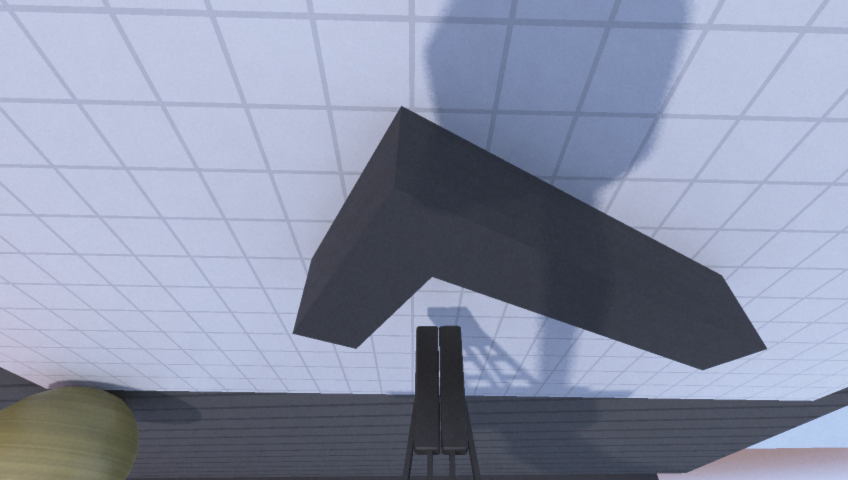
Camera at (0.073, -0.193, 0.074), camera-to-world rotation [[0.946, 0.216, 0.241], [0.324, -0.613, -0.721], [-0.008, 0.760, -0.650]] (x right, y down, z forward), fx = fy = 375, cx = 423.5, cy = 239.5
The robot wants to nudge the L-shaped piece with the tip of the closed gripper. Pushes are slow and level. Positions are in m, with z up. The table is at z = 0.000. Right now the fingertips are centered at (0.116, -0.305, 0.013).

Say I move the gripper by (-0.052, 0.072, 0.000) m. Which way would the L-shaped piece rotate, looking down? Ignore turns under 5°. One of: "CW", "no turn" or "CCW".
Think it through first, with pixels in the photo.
The push goes from (438, 330) to (306, 108).
In the photo, it goes mostly up.
The center of mass is at (524, 265).
The push's line passes left of the center of mass.
Pushing up, left of the center of mass, turns it clockwise.
Answer: CW
